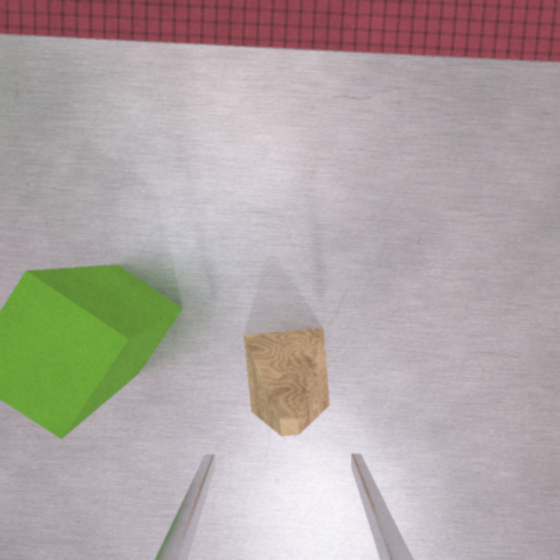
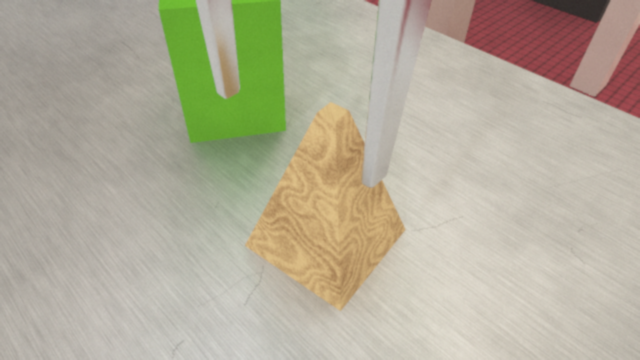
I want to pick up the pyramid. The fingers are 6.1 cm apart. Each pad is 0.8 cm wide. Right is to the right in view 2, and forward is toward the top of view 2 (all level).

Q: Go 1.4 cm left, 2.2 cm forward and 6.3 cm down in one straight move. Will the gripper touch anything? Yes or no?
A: Yes
